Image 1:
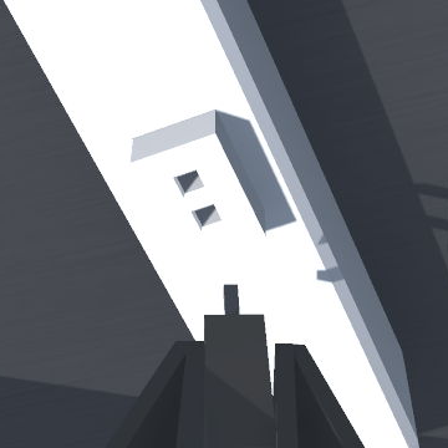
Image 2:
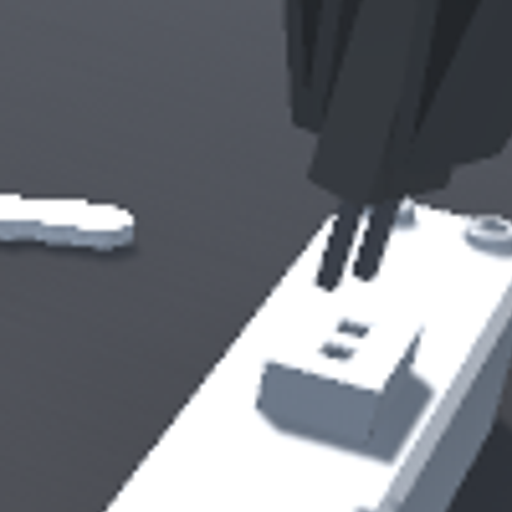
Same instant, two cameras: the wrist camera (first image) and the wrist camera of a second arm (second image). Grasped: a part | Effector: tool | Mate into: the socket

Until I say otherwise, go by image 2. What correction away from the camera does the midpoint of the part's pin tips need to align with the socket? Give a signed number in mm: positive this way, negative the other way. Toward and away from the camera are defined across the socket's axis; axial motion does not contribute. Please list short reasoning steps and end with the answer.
Image 2: tip at [344, 281], socket at [346, 339]
Image 1: tip at [230, 309], socket at [199, 200]
Let g be the gap along the axis, d the offset away from image 2's camera, and s the offset to the right in image 2
s ≈ -1.3 mm
In image 2 it looks 4.7 mm out along the axis: 0.89 g + 0.45 d = 4.7
In image 1 it looks 11.9 mm out along the axis: 0.58 g - 0.67 d - 0.46 s = 11.9
Solving: g = 9.6 mm, d = -8.6 mm
Answer: +8.6
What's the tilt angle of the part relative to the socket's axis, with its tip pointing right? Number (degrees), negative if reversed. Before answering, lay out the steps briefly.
Tip at [344, 281]
10 mm back along its center line: [380, 171]
If it were straight, that would be at [370, 172]
The difference has a component of 9.7 px right
At about 12.51 px/mm, that's 9.7 / 12.51 = 0.8 mm
Its rear end leans asin(0.8 / 10) = 5° that way, so its tip points left
Answer: -5
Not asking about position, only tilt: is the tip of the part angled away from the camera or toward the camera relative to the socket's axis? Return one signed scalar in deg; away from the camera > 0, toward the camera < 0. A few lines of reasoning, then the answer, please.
Tip at [344, 281]
10 mm back along its center line: [380, 171]
If it were straight, that would be at [370, 172]
The difference has a component of 3.3 px away from the camera
At about 4.93 px/mm, that's 3.3 / 4.93 = 0.7 mm
Its rear end leans asin(0.7 / 10) = 4° that way, so its tip points toward the camera
Answer: -4
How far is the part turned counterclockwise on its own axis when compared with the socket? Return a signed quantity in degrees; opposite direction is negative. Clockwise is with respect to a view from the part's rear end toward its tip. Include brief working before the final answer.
Across its tip, its midline runs from [337, 277] to [351, 285]
Matched to the socket, that would run from [336, 278] to [353, 284]
So it's rolled about 23° clockwise
Answer: -23
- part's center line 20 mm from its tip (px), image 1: [237, 429]
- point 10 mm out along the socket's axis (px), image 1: [198, 255]
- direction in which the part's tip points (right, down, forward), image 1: [-0.05, -0.46, 0.89]
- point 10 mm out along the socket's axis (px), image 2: [371, 237]
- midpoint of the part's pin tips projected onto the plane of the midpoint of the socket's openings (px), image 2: [321, 380]
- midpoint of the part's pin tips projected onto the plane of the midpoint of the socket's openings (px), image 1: [229, 255]
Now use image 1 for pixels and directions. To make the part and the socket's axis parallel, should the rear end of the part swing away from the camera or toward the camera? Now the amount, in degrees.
away, 6°
